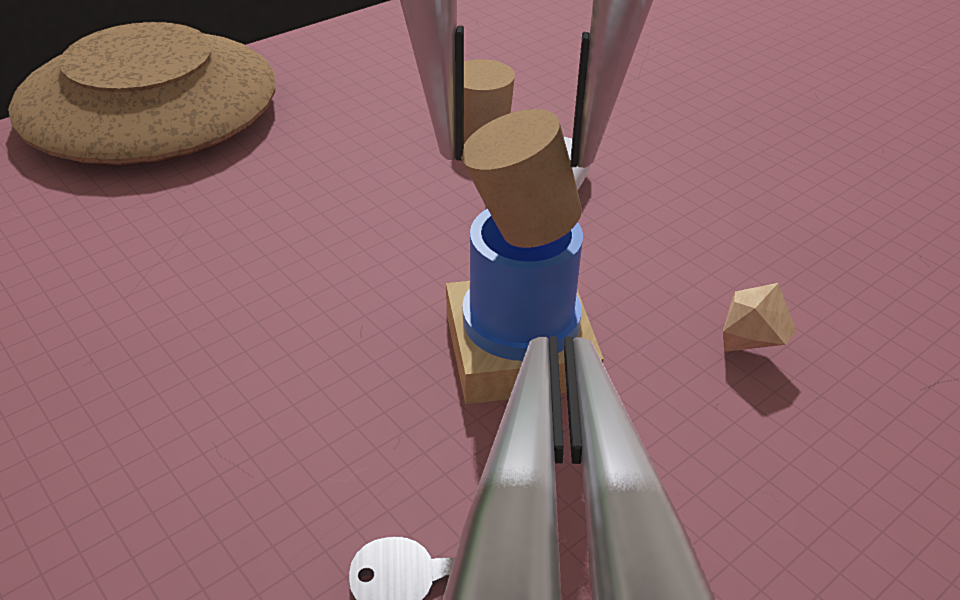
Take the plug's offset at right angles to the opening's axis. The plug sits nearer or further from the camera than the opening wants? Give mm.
Nearer, 4.6 mm.
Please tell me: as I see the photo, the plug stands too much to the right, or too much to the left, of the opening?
Too much to the right
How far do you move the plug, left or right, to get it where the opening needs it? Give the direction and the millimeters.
3.8 mm left
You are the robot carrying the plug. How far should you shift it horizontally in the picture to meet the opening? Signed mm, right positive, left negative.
-3.8 mm
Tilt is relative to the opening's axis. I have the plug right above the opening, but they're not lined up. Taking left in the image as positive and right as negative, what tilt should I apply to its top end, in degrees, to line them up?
-21°
